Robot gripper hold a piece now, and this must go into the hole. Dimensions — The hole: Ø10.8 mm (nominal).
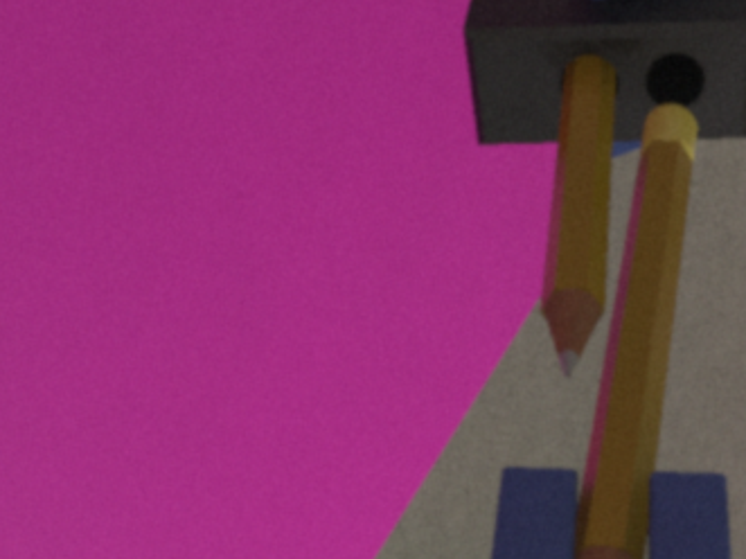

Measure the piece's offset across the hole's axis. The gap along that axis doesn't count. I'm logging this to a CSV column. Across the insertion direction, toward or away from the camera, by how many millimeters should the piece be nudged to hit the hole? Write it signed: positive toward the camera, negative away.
3.9

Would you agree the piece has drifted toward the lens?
No

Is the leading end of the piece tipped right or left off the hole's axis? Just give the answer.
Right

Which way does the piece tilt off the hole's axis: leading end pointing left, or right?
Right

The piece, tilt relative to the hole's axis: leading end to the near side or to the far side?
Near side

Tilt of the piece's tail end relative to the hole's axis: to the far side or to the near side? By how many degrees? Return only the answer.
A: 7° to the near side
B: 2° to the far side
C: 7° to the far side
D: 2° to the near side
B

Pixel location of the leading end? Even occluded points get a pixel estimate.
[671, 125]

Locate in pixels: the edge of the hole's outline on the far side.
[675, 109]

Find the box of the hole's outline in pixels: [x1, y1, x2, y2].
[645, 52, 704, 109]

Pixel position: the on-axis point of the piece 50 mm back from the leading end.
[644, 306]

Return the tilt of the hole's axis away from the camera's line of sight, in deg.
27°

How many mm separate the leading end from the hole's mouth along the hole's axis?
8.5 mm

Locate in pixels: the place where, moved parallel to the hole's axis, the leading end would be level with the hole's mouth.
[670, 102]
